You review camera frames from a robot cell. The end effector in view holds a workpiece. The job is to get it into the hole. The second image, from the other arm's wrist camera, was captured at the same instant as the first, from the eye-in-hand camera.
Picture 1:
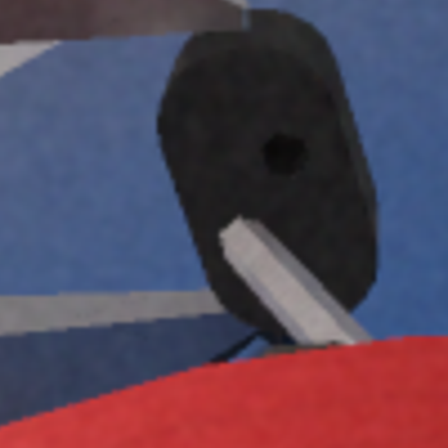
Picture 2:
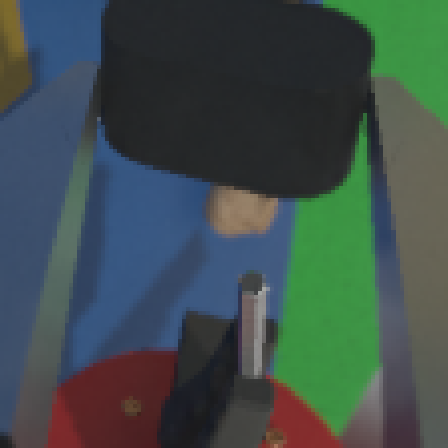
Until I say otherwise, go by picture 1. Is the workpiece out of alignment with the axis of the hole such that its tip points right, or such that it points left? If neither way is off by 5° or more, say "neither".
left
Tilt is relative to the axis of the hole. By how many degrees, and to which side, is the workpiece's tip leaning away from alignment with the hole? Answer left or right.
18 degrees, left
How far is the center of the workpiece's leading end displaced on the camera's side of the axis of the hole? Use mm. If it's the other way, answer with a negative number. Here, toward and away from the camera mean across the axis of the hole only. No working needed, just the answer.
0.2
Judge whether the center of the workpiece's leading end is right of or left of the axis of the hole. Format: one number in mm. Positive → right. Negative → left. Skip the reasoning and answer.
-2.8
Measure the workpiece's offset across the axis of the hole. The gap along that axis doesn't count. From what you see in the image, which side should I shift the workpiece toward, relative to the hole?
The right
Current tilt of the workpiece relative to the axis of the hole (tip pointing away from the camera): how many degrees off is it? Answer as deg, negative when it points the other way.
7
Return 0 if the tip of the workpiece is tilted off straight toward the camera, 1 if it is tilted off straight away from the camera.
1
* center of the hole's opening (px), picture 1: [285, 155]
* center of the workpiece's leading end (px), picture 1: [242, 239]
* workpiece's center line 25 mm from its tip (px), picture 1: [326, 331]
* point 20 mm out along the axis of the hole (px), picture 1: [275, 225]
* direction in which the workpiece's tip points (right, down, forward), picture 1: [-0.40, -0.29, 0.87]
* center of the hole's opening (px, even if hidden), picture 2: [263, 132]
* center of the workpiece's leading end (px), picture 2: [252, 282]
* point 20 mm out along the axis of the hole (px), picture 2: [250, 244]
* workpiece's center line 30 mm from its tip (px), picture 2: [249, 353]
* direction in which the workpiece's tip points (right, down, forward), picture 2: [-0.01, -0.60, -0.80]
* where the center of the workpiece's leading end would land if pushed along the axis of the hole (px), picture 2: [269, 146]
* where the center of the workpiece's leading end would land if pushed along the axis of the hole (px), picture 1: [258, 149]
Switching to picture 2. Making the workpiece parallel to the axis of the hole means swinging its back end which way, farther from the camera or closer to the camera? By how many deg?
closer, 19°
